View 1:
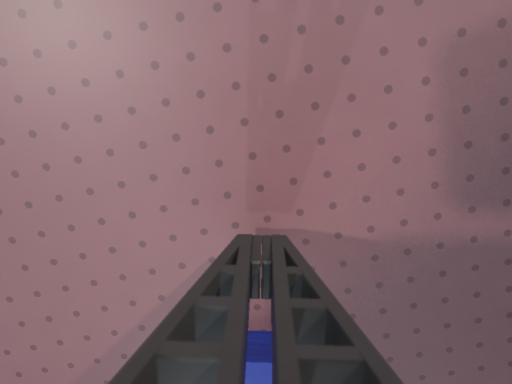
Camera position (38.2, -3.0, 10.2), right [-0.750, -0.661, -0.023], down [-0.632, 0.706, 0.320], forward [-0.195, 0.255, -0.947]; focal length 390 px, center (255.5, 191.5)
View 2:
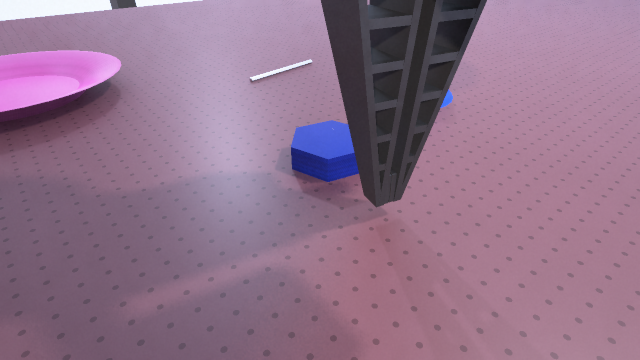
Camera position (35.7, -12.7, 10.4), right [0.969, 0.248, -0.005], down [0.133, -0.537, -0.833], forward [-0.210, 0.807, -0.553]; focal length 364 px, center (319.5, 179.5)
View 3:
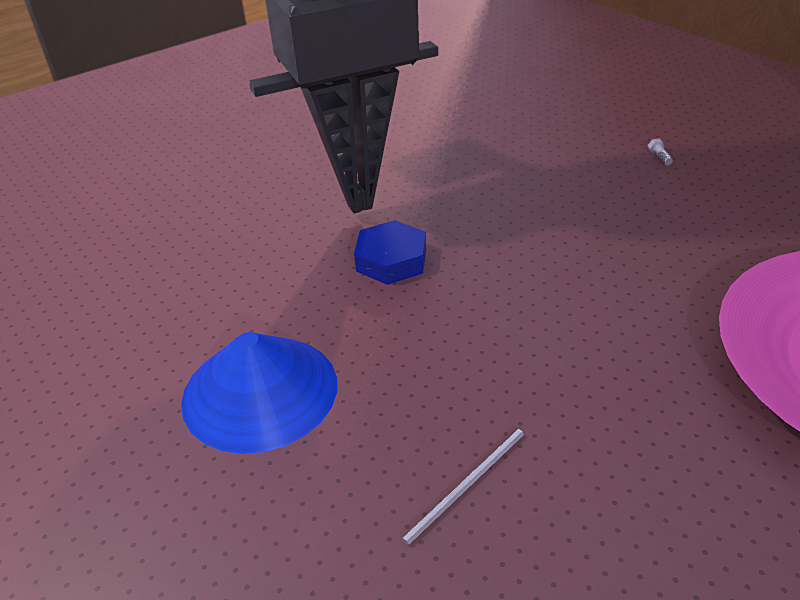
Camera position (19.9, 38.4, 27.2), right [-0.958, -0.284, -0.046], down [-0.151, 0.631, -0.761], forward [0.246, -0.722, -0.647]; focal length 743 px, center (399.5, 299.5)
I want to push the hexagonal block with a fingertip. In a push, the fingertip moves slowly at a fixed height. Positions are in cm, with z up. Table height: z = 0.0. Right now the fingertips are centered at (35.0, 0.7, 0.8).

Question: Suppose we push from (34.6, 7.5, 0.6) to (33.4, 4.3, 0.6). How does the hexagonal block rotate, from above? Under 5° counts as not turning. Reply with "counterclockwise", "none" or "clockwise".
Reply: clockwise
